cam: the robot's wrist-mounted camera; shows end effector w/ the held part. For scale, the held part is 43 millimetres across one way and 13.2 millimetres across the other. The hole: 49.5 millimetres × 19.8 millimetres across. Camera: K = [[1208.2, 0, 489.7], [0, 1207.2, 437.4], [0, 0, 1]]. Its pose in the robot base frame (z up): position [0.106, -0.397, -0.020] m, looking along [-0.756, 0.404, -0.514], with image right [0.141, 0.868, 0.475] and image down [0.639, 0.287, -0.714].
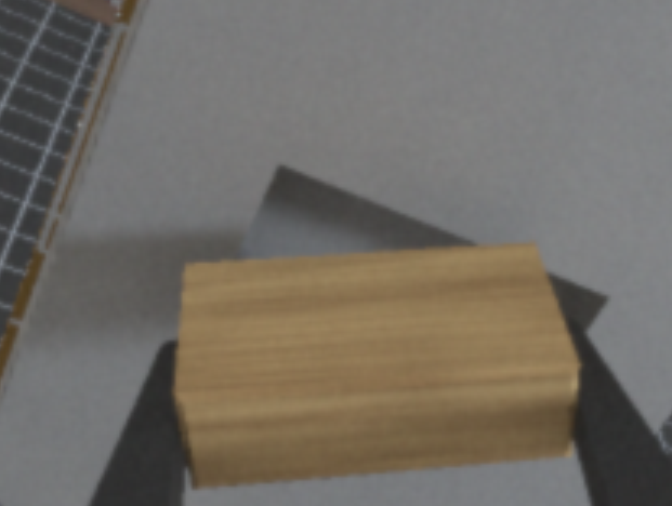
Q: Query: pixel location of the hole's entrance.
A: (421, 292)
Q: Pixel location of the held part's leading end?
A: (365, 295)
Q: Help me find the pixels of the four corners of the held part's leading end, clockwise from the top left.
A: (193, 266), (527, 244), (524, 322), (205, 345)
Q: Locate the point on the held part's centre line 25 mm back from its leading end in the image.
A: (381, 414)
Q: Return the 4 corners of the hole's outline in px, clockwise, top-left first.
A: (279, 163), (610, 297), (540, 400), (221, 287)
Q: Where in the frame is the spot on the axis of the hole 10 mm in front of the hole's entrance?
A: (429, 334)
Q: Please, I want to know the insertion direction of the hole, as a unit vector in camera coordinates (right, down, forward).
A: [-0.14, -0.64, 0.76]
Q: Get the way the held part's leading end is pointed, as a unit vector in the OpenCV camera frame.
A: [-0.15, -0.62, 0.77]
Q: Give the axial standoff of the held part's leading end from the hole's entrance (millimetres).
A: 8.7 mm
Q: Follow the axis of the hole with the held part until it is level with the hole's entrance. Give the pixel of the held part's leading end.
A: (361, 259)
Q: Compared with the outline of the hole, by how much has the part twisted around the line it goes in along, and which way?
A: Anticlockwise, 28°.
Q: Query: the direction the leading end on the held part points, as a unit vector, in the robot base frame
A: [-1.00, 0.00, -0.03]
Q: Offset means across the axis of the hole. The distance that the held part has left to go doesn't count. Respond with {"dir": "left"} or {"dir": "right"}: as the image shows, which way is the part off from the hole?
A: {"dir": "left"}
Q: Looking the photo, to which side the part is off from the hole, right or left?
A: Left
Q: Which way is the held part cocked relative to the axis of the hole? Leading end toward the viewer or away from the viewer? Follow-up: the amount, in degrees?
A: Away, 1°
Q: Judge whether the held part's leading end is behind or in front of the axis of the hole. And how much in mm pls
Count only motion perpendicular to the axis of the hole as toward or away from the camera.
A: In front, 6.6 mm
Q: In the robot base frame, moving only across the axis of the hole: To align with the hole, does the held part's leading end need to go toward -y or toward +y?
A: +y
